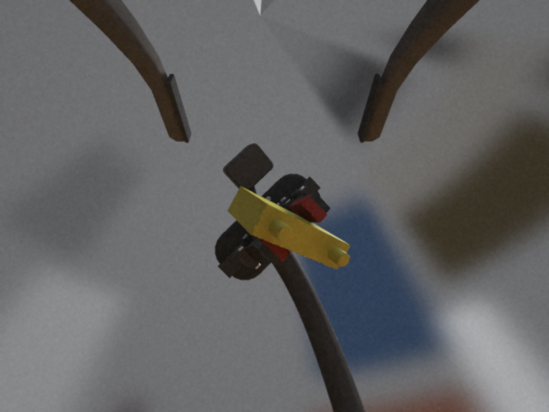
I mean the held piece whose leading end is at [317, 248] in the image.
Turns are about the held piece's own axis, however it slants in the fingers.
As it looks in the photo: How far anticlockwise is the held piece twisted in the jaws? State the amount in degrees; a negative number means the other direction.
20

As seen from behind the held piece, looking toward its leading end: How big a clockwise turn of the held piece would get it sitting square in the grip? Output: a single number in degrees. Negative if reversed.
-20

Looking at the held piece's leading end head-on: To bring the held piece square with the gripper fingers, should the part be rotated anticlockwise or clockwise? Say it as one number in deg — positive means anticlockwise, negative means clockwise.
-20

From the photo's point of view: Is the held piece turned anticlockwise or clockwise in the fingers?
Anticlockwise
